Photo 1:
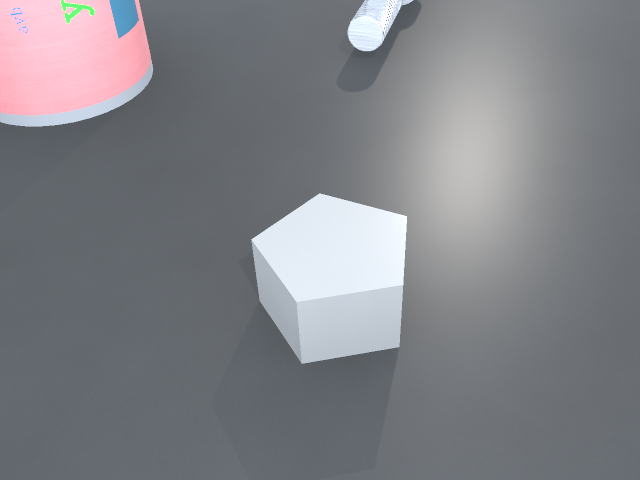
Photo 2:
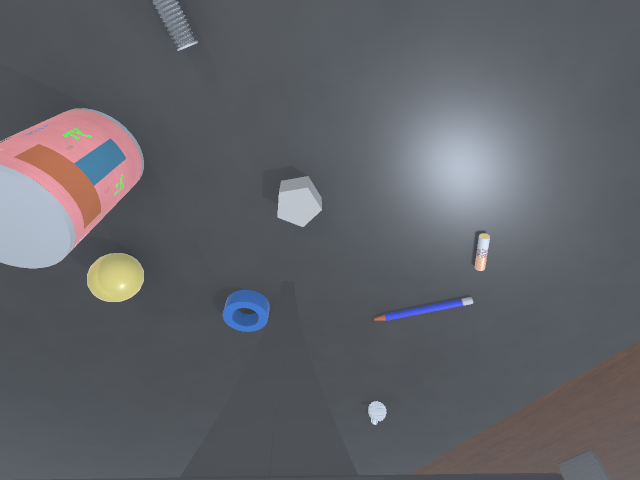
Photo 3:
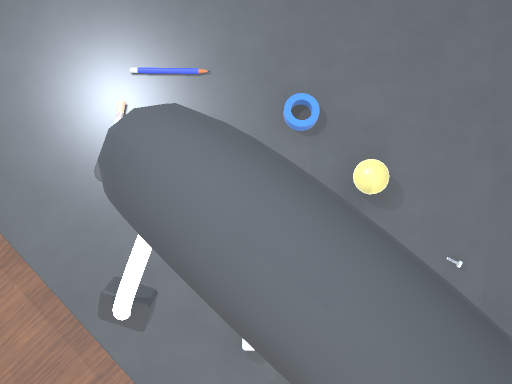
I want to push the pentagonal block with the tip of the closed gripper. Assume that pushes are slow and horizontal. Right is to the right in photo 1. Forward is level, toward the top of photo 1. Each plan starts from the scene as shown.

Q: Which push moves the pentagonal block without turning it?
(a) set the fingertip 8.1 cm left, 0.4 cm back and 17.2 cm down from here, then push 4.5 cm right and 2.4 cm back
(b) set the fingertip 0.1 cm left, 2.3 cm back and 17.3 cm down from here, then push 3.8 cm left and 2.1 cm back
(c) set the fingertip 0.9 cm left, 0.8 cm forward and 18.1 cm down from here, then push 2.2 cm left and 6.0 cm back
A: (b)
